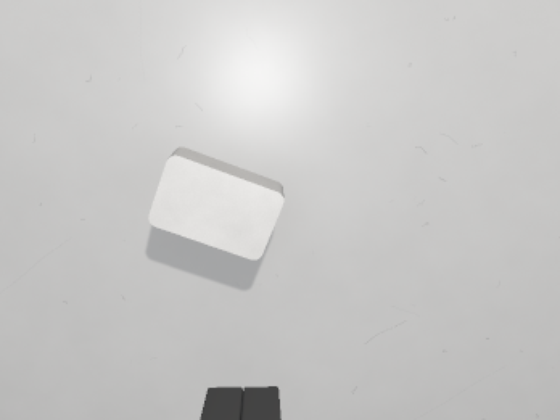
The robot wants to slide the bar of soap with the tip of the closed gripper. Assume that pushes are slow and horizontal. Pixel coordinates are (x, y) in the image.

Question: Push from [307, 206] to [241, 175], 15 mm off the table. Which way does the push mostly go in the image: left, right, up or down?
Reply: left

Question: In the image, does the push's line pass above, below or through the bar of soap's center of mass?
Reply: Above it

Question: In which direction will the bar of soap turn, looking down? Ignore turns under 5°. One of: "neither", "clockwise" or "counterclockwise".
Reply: counterclockwise
